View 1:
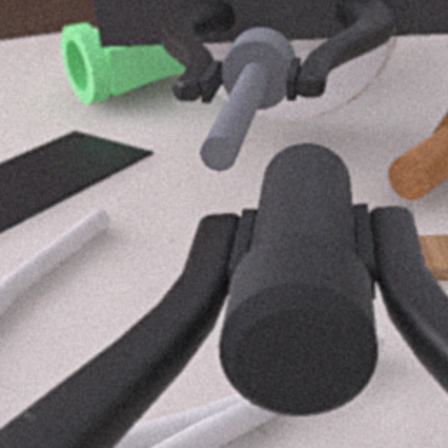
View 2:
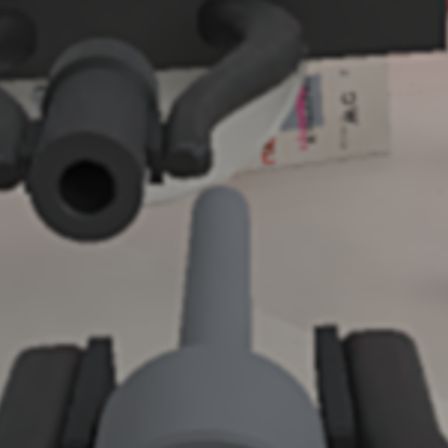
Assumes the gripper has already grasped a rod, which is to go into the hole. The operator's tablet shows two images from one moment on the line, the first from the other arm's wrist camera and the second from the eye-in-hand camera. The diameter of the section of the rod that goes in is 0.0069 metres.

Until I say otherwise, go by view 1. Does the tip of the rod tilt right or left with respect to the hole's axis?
left
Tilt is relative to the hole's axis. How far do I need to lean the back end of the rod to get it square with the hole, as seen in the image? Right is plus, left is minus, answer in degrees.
-3°
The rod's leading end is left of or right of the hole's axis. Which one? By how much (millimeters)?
left, 16 mm
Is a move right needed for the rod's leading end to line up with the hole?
yes
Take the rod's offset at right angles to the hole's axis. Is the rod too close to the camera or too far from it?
Too far
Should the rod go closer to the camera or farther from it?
Closer
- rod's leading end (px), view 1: (218, 154)
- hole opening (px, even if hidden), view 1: (306, 185)
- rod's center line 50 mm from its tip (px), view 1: (253, 81)
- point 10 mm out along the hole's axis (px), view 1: (307, 163)
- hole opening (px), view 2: (86, 188)
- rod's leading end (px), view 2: (220, 213)
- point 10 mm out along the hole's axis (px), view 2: (81, 214)
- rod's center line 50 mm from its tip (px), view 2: (212, 412)
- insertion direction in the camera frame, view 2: [-0.03, -0.45, 0.89]
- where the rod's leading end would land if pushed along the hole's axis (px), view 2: (216, 174)
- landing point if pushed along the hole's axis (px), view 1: (207, 185)
